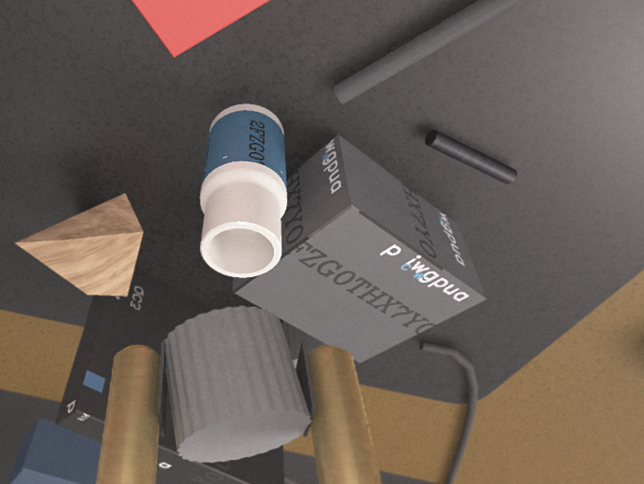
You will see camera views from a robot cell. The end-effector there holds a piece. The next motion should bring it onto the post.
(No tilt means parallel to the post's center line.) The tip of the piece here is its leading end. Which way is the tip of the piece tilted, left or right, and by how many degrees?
Left, 16 degrees

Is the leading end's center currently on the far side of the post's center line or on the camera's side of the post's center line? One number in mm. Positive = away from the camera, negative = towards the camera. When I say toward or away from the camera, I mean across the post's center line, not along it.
1.6

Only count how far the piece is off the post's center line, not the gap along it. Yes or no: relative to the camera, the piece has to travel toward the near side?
Yes

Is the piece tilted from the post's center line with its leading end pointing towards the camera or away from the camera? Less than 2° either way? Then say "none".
towards

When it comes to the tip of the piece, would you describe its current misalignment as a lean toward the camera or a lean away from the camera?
Toward

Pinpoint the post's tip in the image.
[240, 252]

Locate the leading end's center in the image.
[222, 338]

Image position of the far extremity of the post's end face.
[238, 277]

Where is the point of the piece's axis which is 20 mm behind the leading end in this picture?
[242, 425]

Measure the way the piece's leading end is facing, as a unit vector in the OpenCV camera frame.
[-0.19, -0.73, 0.66]

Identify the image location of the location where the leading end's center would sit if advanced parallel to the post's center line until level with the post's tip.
[228, 255]
